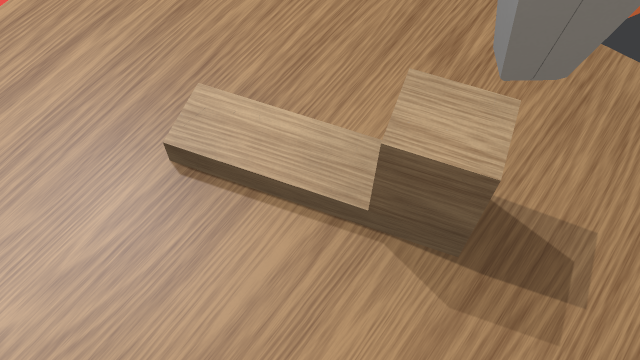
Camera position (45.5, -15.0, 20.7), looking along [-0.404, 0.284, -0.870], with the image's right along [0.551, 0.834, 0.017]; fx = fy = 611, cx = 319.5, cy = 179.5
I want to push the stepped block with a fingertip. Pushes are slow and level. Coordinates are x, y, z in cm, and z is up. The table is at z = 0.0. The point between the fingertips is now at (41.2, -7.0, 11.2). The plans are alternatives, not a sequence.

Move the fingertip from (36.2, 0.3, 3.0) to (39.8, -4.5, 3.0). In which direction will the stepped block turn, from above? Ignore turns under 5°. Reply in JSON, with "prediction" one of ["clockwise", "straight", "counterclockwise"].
{"prediction": "clockwise"}

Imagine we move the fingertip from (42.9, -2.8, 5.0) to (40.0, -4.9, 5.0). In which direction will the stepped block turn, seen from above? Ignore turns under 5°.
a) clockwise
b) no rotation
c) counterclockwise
b

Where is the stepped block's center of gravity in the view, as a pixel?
(377, 162)

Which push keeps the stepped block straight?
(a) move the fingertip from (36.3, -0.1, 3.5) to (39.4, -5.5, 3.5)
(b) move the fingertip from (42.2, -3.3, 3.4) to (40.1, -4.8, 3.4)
(b)

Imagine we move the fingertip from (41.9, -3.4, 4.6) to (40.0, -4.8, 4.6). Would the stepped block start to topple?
No

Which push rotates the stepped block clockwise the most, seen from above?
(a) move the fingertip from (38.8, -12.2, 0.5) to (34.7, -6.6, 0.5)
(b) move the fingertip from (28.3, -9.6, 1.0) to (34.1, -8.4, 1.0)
(a)

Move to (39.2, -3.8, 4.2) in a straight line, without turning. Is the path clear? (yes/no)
no
